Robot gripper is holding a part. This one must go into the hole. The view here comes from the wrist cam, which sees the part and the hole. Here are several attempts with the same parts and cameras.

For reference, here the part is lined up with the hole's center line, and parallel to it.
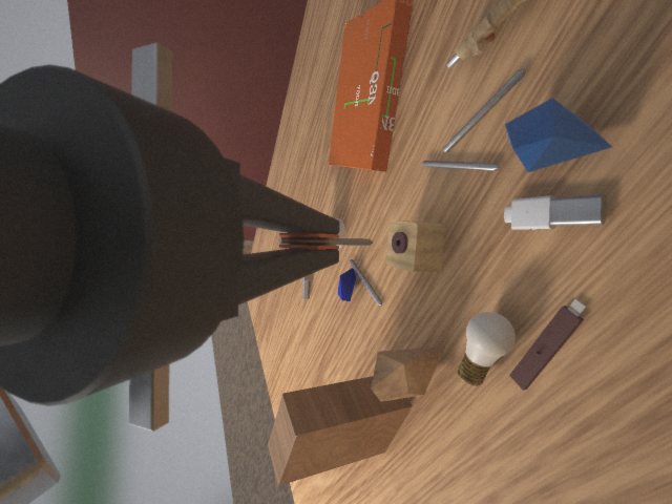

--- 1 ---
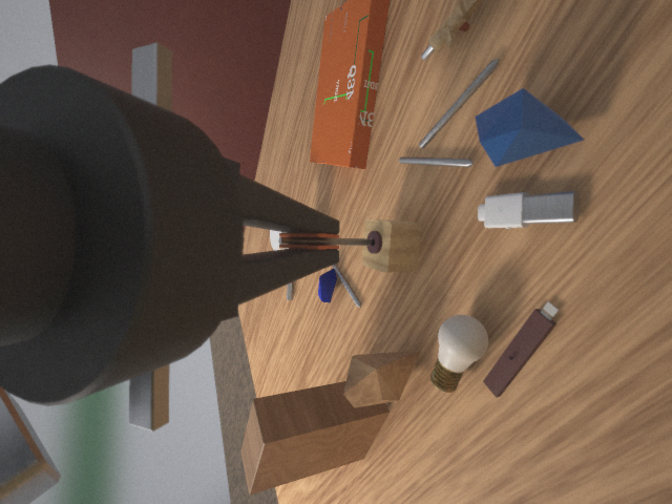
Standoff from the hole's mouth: 0.2 mm

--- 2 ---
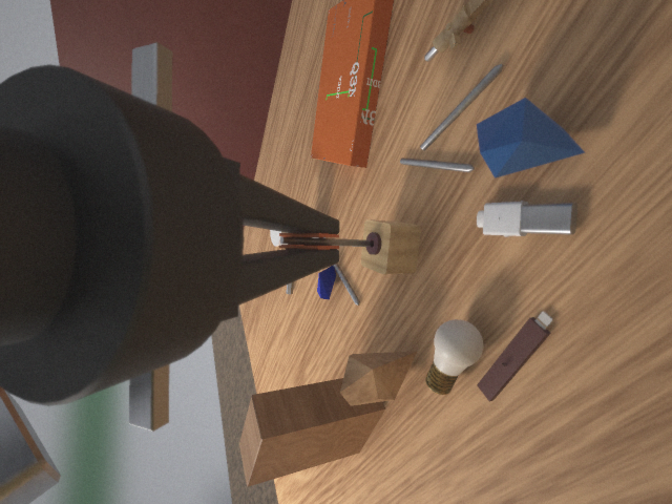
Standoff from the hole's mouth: 0.2 mm

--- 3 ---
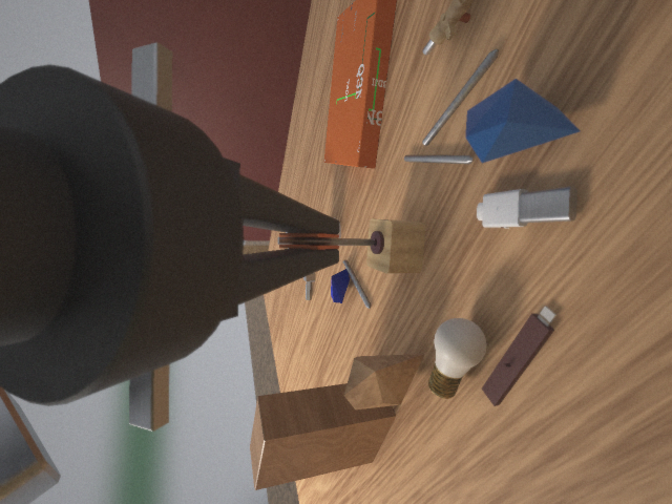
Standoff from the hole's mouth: 0.2 mm

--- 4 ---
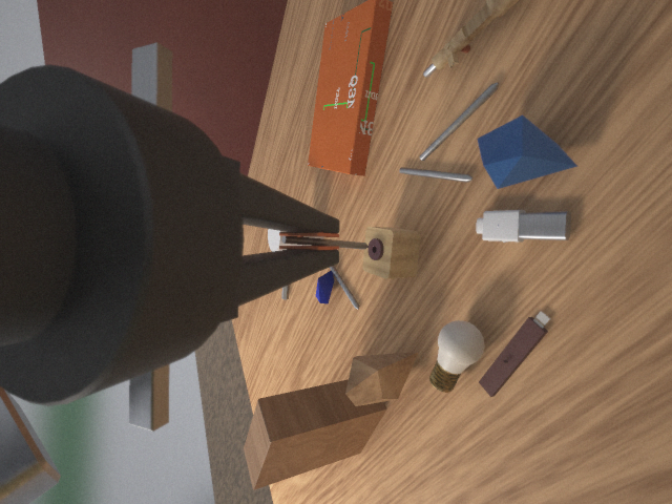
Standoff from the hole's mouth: 7.0 mm
